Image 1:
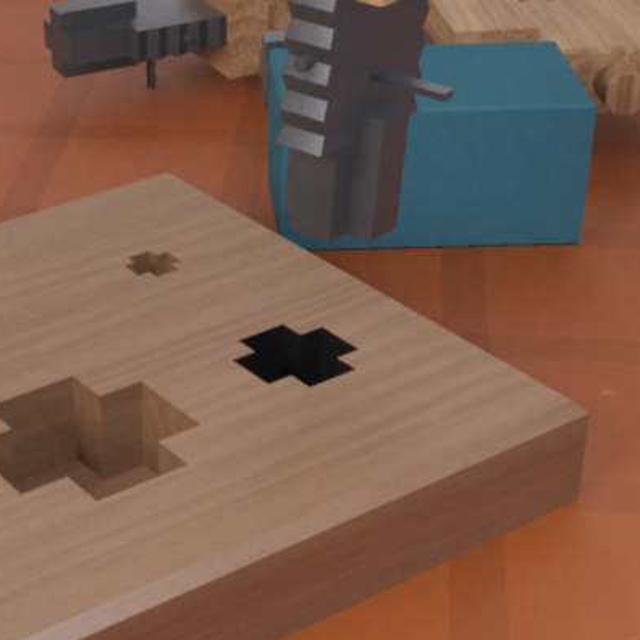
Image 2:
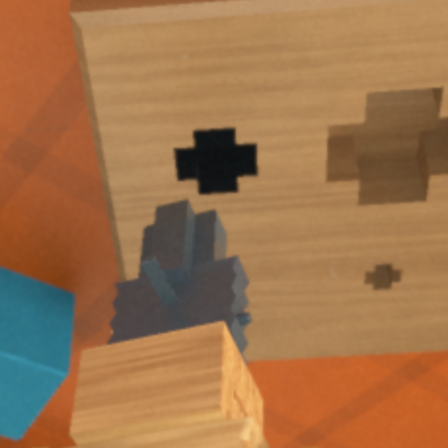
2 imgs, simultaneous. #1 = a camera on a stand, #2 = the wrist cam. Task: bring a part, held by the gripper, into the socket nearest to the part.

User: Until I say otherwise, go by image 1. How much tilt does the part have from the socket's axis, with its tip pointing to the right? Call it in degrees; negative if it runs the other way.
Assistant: -3
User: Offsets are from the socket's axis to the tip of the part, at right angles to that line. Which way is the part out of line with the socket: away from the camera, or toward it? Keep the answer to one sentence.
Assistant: It is out of line away from the camera.
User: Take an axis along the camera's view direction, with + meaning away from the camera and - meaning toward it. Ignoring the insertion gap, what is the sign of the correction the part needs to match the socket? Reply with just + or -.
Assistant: -
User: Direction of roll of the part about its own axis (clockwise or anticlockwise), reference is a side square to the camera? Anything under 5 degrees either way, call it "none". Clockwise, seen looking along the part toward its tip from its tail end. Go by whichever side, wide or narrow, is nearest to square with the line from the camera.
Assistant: clockwise
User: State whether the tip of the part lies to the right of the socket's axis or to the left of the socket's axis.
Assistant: right
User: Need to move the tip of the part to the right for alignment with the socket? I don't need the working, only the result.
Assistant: no
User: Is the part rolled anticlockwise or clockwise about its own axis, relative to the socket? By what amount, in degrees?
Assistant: 16 degrees anticlockwise
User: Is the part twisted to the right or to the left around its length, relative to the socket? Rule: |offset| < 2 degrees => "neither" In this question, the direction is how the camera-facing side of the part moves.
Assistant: right
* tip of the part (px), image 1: [339, 221]
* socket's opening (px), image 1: [295, 354]
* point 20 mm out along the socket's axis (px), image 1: [300, 206]
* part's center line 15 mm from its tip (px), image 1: [351, 101]
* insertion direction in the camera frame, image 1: [0.03, 0.85, 0.52]
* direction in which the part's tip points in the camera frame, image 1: [-0.02, 0.87, 0.50]
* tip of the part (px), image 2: [185, 229]
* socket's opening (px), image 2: [216, 162]
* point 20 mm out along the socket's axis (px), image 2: [219, 245]
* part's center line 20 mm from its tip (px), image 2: [178, 321]
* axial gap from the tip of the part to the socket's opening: 16.9 mm
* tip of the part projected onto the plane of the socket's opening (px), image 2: [185, 159]
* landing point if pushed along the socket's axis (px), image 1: [334, 345]
